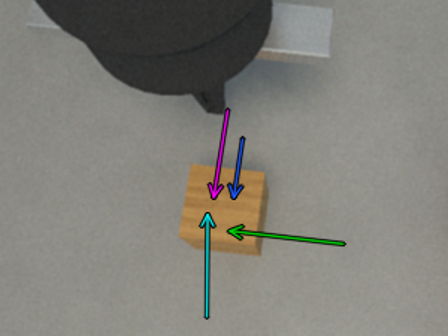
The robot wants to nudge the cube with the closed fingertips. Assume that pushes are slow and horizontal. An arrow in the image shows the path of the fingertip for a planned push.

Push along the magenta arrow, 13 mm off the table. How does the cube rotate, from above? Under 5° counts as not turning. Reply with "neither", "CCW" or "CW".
CCW
